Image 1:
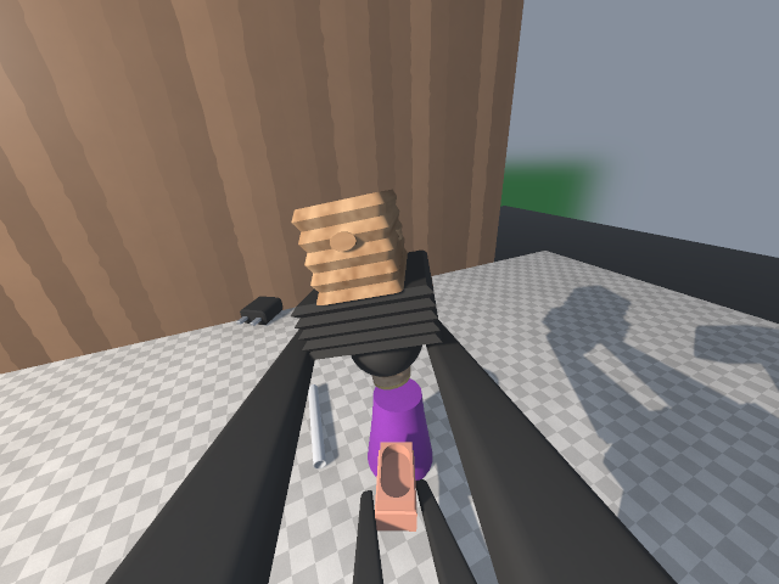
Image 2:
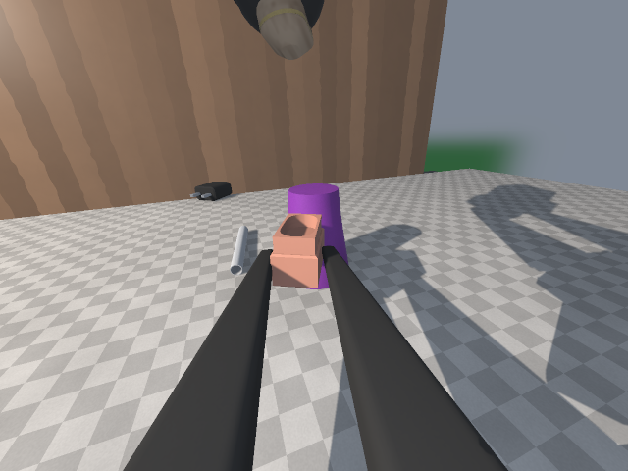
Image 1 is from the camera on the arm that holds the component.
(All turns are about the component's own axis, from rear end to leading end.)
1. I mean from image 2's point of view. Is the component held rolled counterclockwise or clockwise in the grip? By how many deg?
9° counterclockwise
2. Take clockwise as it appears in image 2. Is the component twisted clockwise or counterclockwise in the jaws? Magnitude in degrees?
9° counterclockwise
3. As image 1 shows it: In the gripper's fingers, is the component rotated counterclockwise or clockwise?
Clockwise
